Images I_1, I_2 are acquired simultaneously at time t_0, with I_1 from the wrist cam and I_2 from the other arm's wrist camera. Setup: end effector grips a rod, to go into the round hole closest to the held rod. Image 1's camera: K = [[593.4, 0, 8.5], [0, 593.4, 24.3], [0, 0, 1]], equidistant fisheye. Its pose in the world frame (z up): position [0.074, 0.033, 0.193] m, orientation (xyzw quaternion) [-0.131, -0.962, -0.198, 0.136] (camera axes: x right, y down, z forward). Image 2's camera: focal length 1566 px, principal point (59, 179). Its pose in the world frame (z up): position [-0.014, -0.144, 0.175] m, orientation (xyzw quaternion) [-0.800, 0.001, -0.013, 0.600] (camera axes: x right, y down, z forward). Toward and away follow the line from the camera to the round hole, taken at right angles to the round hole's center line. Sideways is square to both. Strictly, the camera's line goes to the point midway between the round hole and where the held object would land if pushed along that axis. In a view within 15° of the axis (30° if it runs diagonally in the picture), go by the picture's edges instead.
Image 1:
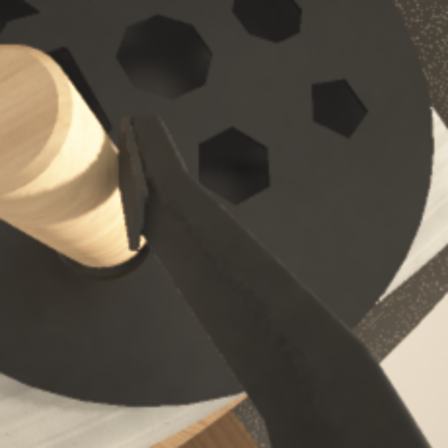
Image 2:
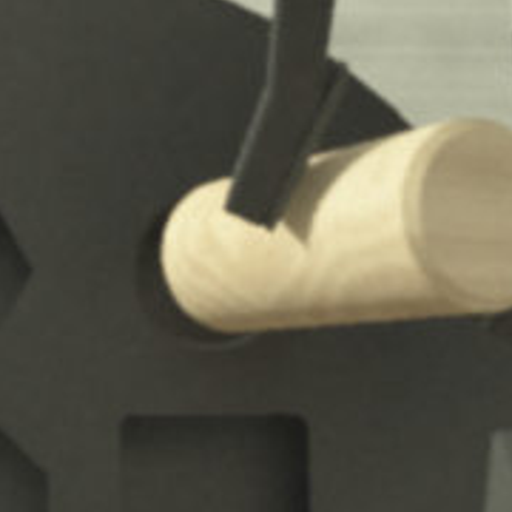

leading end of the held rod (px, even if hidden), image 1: (104, 219)
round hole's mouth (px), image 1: (103, 229)
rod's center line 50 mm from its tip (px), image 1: (53, 172)
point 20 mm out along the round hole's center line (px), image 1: (110, 212)
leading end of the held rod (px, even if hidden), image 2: (226, 257)
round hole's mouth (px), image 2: (208, 270)
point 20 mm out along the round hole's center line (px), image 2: (223, 251)
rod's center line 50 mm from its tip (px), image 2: (360, 234)
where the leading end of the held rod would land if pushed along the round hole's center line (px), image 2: (215, 270)
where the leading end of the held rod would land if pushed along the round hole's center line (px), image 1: (99, 231)
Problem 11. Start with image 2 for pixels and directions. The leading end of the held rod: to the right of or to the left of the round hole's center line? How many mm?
right, 1.5 mm
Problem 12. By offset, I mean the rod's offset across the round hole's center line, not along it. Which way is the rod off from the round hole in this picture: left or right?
right
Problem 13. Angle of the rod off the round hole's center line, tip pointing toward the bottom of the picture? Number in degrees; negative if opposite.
-6
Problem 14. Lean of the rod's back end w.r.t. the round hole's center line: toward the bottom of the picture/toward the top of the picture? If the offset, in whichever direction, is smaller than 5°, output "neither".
down
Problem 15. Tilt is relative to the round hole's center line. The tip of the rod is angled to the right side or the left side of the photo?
It is angled to the left side.
